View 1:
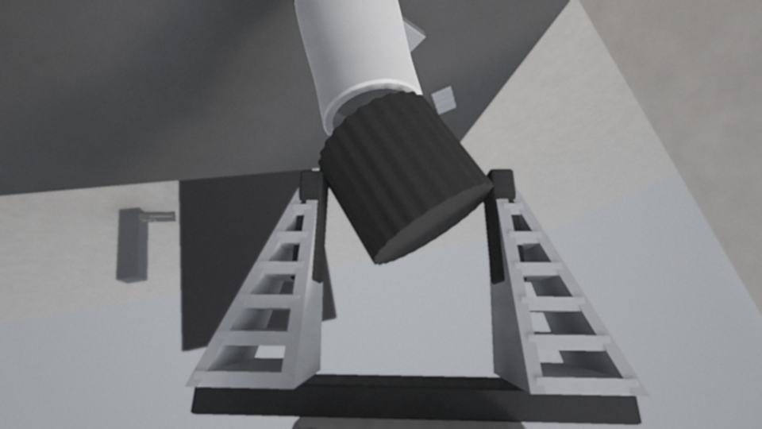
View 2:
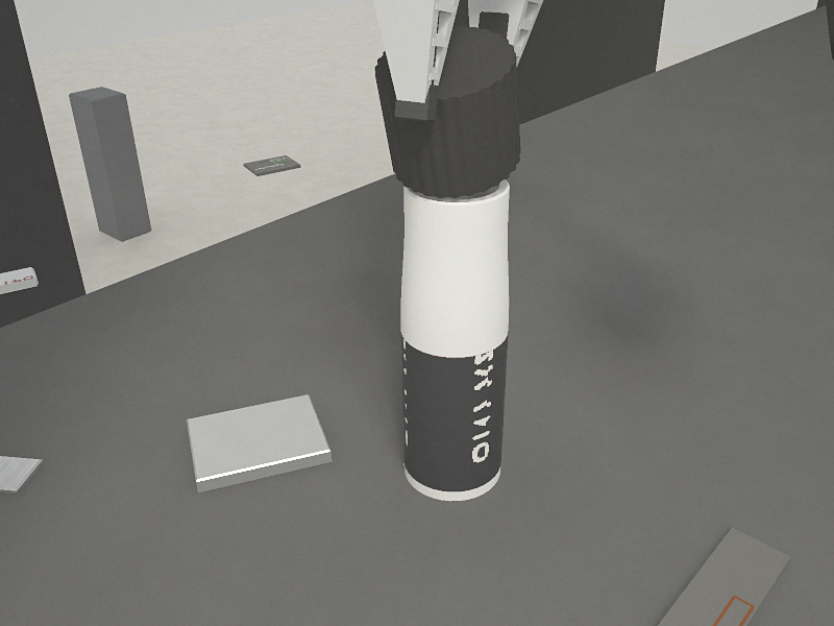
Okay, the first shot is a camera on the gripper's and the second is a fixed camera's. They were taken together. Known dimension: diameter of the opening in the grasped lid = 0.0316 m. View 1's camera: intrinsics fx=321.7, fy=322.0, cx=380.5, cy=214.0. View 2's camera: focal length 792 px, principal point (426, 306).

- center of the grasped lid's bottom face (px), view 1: (375, 142)
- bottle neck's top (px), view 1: (374, 119)
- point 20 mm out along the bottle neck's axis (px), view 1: (390, 180)
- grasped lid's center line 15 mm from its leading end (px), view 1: (403, 183)
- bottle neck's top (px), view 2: (456, 183)
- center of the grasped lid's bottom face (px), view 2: (456, 157)
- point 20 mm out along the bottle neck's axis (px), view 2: (457, 113)
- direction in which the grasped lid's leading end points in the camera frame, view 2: [0.12, 0.69, 0.72]
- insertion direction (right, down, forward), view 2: [0.00, 0.87, 0.49]
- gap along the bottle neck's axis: 7 mm
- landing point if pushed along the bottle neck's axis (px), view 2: (455, 181)
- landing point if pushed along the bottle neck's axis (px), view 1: (370, 121)
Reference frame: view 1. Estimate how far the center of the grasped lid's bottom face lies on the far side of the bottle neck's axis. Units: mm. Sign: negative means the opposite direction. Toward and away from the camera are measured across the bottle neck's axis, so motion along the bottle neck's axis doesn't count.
1
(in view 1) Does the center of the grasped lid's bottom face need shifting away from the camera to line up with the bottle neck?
no
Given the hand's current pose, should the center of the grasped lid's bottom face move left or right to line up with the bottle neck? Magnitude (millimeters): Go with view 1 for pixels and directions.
1 mm right
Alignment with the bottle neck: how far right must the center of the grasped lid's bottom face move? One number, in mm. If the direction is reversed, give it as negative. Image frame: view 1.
1
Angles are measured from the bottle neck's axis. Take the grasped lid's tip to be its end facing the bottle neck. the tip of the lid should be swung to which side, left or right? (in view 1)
right
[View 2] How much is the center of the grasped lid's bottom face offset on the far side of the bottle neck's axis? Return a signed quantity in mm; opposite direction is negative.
1
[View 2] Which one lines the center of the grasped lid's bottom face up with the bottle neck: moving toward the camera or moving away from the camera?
toward
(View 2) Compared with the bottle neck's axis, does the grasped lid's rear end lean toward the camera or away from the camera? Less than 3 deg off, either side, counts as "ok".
toward
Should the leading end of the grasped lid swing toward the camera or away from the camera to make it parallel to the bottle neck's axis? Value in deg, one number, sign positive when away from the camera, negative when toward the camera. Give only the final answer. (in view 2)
-16.9
